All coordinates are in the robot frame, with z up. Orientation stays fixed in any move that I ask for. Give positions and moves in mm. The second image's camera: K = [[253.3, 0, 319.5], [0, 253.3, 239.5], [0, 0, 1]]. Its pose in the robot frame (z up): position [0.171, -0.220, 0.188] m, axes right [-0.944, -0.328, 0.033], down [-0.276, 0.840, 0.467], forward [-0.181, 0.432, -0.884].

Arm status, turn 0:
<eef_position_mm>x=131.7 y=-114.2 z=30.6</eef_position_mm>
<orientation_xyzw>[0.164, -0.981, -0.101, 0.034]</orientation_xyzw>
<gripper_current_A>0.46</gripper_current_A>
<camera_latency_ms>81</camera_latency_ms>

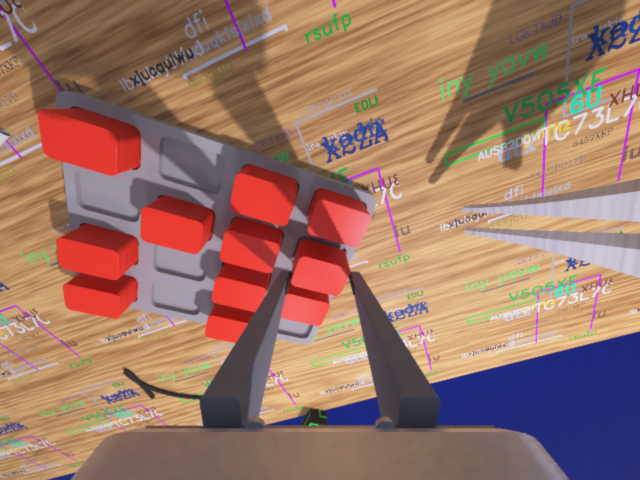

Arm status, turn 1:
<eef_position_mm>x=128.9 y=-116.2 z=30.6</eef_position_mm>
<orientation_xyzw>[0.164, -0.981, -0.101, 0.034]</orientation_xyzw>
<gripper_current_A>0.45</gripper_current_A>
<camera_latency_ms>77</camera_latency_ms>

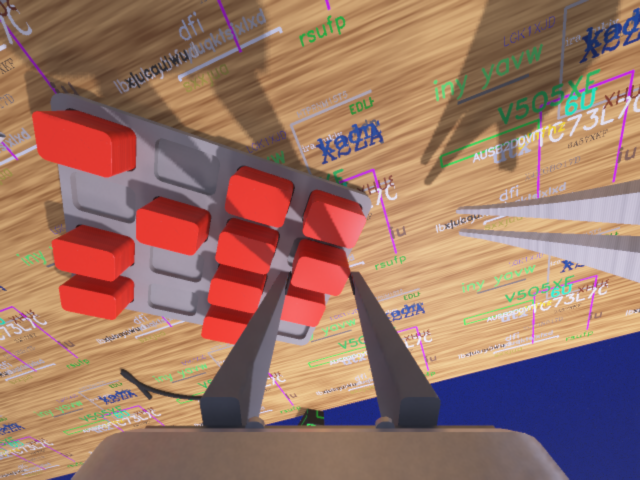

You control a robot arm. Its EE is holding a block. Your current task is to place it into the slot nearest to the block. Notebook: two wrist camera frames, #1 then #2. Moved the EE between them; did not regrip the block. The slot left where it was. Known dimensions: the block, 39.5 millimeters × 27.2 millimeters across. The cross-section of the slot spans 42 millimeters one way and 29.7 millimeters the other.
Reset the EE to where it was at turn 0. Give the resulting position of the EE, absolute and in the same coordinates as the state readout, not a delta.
x=131.7 y=-114.2 z=30.6
